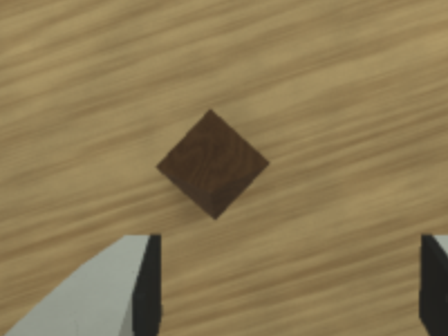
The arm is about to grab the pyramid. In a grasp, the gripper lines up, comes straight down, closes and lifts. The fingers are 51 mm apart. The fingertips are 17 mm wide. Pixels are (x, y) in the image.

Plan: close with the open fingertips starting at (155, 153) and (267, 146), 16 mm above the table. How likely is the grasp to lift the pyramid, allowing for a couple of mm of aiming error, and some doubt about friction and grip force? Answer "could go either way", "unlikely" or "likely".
unlikely
